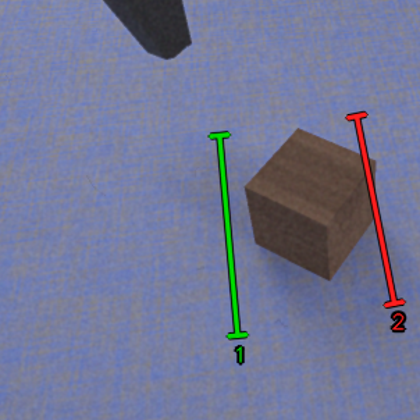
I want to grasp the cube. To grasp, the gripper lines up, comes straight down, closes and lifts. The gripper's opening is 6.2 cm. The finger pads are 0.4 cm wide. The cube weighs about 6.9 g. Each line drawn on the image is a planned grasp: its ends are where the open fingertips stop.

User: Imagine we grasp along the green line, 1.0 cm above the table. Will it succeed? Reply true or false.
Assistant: false
